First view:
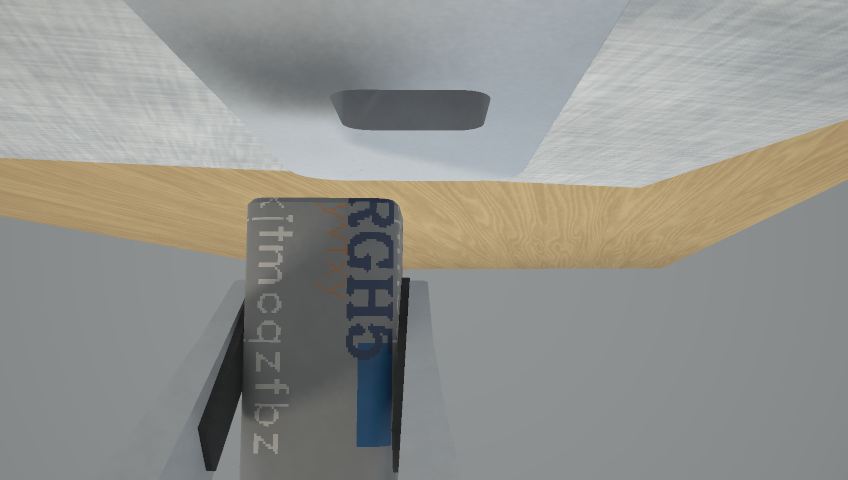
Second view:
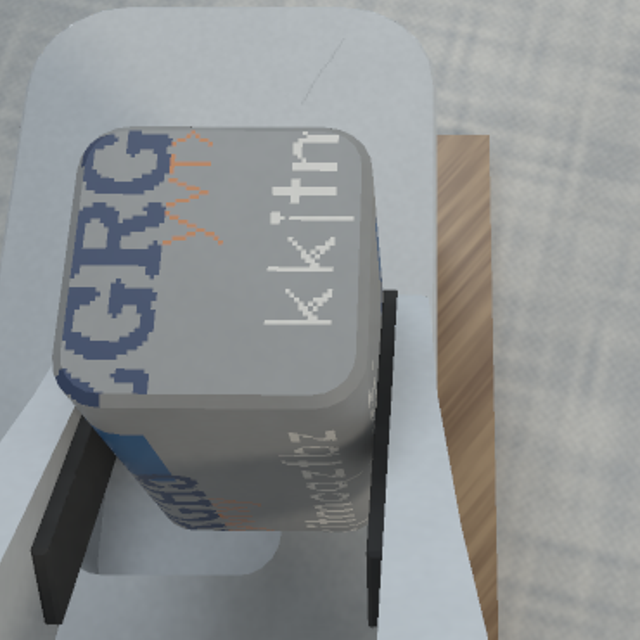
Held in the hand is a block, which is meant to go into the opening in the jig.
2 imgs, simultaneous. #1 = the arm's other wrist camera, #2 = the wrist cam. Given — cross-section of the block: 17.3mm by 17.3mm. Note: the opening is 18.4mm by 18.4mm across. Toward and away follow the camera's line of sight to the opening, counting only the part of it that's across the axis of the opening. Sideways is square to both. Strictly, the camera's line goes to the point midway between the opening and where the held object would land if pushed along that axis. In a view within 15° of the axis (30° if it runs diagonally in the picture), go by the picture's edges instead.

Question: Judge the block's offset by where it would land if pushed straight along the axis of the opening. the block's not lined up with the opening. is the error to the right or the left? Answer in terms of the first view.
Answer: to the left

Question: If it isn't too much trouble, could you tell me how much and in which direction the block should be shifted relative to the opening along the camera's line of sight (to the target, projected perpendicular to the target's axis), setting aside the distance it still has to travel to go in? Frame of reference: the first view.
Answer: 1 mm toward the camera

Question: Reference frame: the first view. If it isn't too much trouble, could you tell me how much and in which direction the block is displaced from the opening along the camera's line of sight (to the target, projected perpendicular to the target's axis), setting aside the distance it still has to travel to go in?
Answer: 1 mm away from the camera

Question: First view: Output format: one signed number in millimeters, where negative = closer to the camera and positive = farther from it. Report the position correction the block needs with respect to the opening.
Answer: -1
